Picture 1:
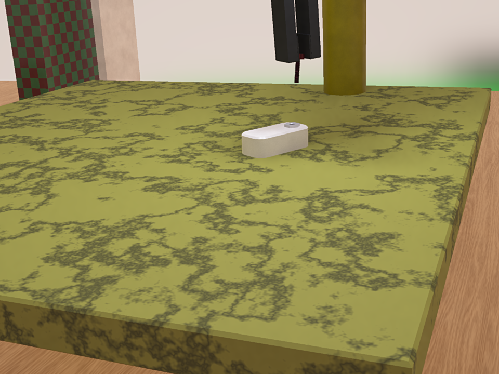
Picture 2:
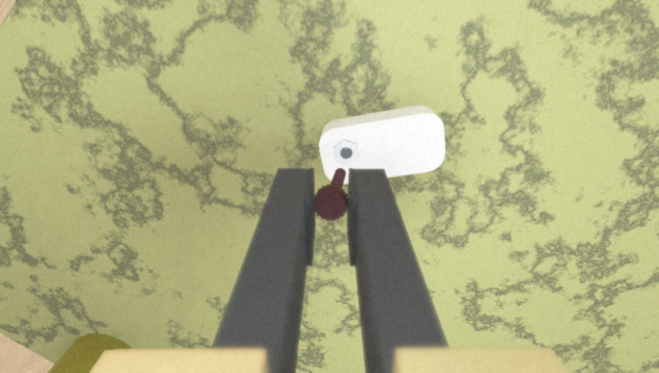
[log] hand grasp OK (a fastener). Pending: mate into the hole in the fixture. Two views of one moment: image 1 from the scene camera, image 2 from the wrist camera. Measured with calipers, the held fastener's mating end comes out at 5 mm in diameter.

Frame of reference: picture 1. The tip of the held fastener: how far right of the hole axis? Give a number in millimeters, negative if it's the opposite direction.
5.2

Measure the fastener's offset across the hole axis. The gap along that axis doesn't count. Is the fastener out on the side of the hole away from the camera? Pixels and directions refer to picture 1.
No

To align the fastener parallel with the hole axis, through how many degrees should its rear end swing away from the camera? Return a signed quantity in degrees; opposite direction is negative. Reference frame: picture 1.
-3

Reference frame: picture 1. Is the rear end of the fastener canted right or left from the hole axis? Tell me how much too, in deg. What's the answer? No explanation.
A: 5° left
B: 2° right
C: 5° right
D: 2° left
C

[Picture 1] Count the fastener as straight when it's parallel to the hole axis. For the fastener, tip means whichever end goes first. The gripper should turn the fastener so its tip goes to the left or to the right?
So the tip goes to the right.
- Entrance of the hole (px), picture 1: (292,123)
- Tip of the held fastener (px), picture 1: (296,82)
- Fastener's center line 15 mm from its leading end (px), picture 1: (297,66)
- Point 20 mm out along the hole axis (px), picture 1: (291,103)
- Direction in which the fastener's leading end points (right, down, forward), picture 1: [-0.05, 0.97, 0.26]
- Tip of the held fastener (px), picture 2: (340,172)
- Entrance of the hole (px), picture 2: (346,153)
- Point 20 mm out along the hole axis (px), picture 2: (345,168)
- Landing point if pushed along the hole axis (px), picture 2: (343,141)
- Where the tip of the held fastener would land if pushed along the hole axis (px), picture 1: (297,124)

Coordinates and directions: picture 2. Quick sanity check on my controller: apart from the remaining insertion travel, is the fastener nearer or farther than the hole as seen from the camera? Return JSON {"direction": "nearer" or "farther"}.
{"direction": "nearer"}

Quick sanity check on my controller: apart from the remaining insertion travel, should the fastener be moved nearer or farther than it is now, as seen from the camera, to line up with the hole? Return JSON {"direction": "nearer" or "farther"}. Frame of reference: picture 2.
{"direction": "farther"}
